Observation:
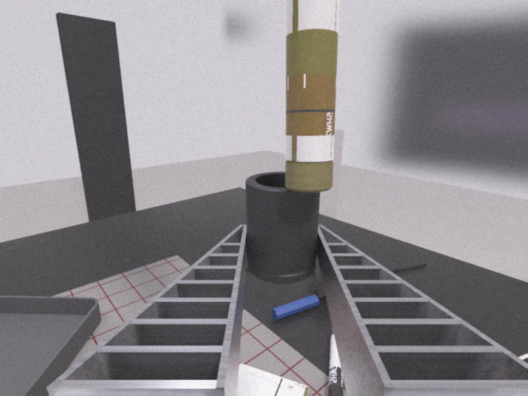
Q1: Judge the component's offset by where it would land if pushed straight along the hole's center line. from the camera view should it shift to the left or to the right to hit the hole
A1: to the left
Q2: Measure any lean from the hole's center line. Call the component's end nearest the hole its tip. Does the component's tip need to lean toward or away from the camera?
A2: It needs to lean away from the camera.
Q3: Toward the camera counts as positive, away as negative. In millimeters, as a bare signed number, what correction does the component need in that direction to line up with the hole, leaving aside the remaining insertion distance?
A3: -15.6
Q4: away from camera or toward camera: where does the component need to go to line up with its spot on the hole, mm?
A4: away from camera, 15.6 mm
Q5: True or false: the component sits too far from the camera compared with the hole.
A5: False
